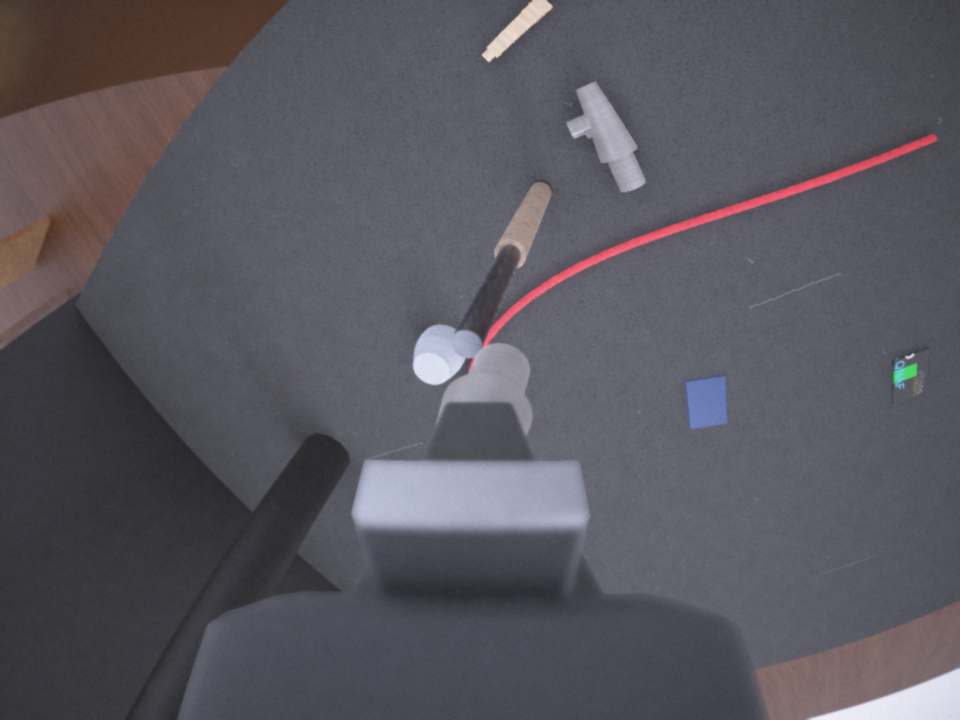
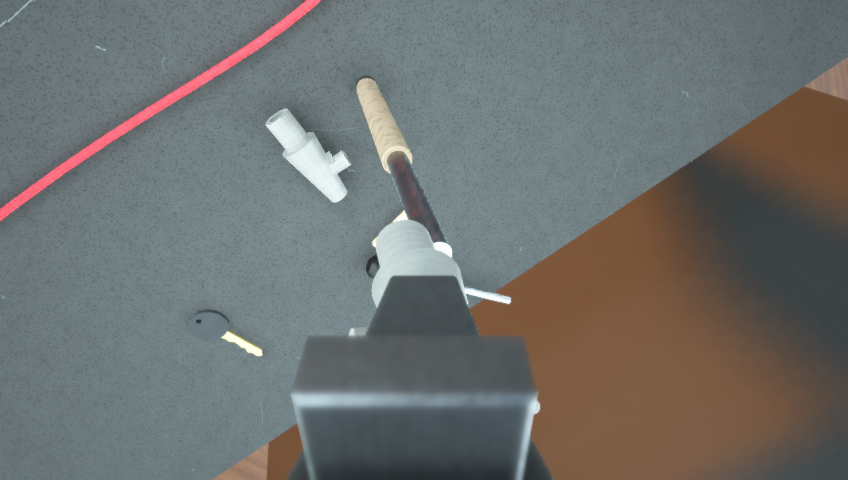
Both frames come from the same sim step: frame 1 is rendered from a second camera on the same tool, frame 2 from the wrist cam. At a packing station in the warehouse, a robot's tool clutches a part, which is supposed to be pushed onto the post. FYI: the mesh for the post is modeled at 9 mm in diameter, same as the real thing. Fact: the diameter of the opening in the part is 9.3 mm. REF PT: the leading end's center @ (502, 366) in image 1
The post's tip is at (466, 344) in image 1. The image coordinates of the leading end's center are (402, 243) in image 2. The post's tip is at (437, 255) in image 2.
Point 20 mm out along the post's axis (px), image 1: (446, 387)
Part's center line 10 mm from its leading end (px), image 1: (494, 387)
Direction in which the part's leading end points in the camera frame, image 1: [0.22, -0.54, 0.81]
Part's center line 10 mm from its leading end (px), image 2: (409, 263)
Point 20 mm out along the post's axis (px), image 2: (455, 298)
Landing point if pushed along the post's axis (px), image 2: (402, 242)
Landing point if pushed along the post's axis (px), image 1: (502, 366)

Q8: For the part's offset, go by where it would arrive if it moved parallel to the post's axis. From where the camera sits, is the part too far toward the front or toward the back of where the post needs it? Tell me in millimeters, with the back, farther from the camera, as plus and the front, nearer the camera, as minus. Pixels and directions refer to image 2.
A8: -8 mm

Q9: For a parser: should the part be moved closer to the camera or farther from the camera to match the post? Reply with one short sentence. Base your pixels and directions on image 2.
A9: It should be moved farther from the camera.

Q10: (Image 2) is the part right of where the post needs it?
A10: no

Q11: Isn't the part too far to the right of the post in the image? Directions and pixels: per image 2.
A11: No
